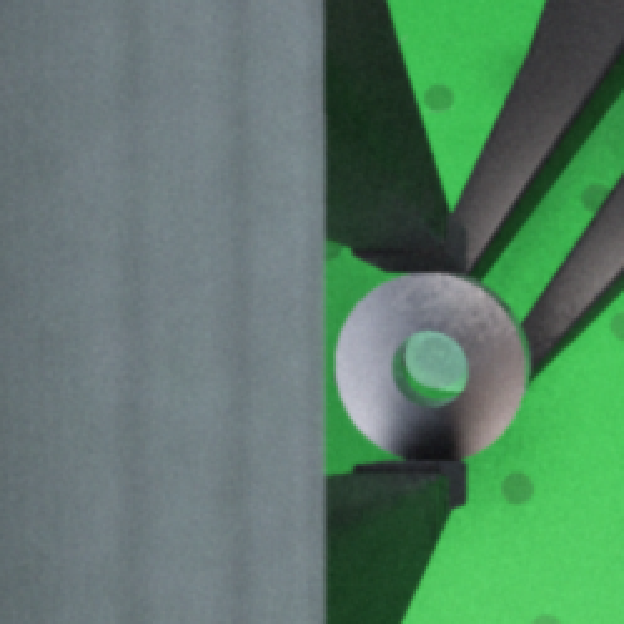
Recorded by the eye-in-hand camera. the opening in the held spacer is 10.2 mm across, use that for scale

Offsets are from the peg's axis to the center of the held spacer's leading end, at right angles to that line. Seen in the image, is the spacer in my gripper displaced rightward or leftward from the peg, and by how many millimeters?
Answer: Rightward, 3.0 mm
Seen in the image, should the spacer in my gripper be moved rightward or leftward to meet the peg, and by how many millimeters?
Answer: Leftward, 3.0 mm
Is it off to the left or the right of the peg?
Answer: right
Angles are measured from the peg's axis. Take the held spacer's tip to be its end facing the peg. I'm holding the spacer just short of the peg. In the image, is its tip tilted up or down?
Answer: Up
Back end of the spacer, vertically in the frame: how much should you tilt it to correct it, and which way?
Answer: 11°, up
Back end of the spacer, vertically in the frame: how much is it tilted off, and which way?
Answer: 11°, down
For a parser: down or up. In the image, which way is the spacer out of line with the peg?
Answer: down
